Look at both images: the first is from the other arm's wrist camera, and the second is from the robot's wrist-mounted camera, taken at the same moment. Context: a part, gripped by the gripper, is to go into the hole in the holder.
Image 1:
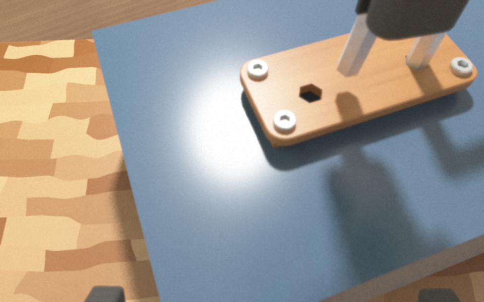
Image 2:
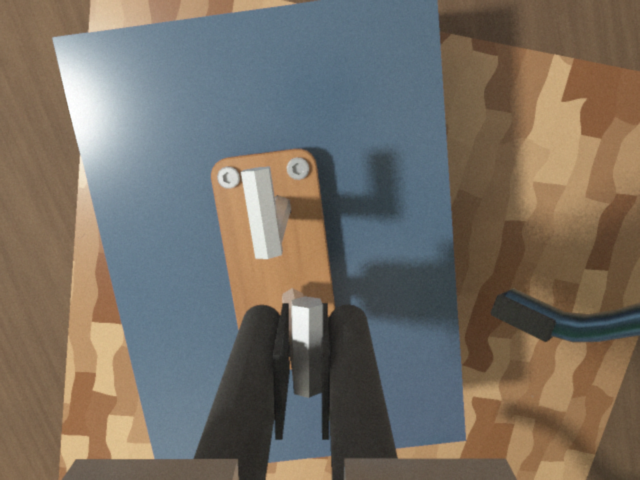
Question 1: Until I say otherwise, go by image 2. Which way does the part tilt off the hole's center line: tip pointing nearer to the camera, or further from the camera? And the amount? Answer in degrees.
2° further

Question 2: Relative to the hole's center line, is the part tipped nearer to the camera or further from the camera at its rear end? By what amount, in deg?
2° nearer

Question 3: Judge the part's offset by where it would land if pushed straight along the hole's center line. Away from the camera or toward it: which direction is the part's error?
Toward the camera.

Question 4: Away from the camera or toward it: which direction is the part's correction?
Away from the camera.

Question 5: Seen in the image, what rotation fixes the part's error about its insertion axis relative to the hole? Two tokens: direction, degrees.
anticlockwise 7

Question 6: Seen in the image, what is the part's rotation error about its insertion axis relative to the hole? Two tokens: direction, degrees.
clockwise 7

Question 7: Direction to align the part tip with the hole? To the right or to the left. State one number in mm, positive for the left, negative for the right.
-1.9

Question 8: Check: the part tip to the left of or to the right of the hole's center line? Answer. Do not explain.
left
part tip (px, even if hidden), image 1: [347, 68]
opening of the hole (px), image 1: [310, 93]
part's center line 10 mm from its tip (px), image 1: [358, 45]
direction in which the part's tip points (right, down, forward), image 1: [-0.04, 0.42, 0.91]
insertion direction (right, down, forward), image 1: [0.00, 0.52, 0.86]
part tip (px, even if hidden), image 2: [292, 298]
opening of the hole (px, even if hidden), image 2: [296, 320]
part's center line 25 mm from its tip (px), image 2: [299, 332]
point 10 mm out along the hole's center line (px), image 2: [294, 333]
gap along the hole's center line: 7.3 mm
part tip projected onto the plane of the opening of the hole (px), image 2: [293, 290]
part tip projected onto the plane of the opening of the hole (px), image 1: [341, 85]
